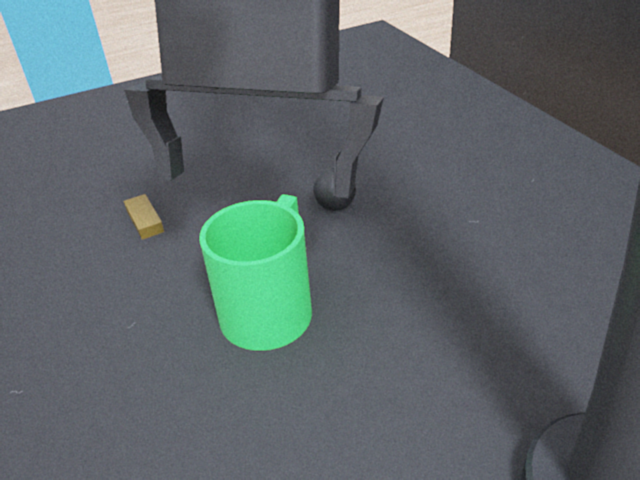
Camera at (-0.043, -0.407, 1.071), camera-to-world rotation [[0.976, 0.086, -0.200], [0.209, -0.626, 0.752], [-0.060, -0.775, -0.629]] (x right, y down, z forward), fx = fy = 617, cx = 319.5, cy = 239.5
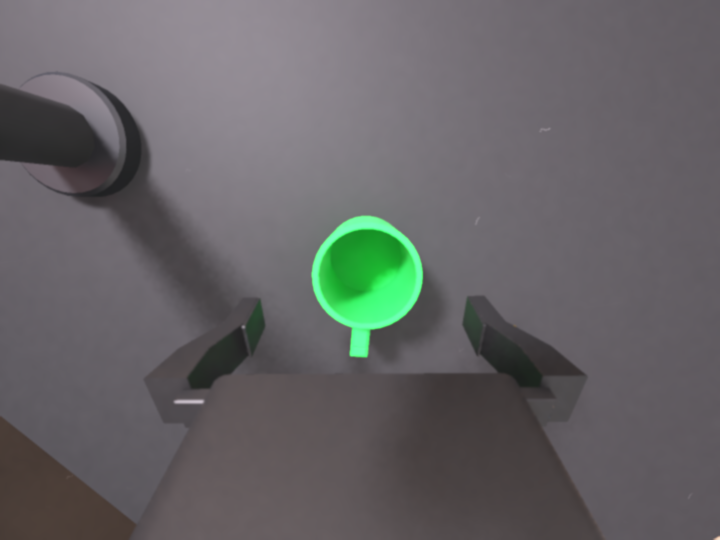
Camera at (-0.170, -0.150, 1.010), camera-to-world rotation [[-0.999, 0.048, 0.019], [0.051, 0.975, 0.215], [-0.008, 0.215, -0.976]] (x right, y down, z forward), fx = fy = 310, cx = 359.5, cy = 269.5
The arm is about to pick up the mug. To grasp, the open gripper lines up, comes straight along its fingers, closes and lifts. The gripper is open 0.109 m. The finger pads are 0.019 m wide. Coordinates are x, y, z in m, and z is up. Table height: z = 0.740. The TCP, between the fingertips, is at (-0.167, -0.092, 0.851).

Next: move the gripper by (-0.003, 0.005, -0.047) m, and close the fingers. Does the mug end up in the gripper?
Yes
